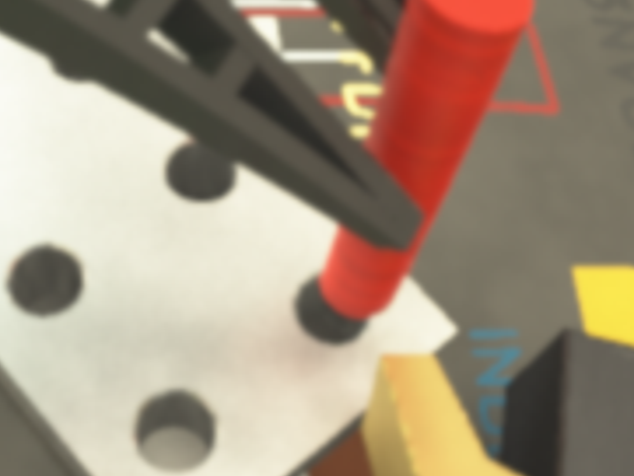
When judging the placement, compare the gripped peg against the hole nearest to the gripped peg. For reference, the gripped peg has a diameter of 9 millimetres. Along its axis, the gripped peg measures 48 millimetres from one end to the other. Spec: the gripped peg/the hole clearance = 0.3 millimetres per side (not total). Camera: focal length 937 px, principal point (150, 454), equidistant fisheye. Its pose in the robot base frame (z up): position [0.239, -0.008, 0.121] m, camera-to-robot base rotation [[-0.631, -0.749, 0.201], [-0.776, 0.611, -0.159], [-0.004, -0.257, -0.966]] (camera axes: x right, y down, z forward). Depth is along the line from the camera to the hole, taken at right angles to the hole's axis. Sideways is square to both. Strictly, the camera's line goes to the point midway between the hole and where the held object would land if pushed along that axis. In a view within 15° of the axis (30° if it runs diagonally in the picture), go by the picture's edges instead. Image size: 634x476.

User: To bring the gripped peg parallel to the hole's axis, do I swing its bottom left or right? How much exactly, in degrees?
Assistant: left, 1.4°
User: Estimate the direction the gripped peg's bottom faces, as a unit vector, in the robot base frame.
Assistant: [-0.04, 0.03, -1.00]
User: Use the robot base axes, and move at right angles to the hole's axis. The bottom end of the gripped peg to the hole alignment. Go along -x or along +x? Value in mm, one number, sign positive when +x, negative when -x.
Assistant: 1
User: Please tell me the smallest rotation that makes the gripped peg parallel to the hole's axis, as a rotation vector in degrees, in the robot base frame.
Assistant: [-1, -2, 0]
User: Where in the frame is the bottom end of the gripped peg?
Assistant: (359, 283)
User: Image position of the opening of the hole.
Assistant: (333, 307)
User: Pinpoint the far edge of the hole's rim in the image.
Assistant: (347, 276)
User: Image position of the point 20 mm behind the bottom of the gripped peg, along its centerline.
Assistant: (397, 188)
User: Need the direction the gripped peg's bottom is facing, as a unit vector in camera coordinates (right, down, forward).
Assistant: [0.01, 0.30, 0.95]
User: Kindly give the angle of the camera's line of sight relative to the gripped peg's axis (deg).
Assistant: 30.5°
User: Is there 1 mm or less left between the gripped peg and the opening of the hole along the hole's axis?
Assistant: no
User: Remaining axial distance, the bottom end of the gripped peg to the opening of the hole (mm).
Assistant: 7 mm
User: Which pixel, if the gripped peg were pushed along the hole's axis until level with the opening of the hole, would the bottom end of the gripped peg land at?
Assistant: (346, 309)
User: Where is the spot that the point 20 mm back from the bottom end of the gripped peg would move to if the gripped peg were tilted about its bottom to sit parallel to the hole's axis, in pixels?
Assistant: (399, 196)
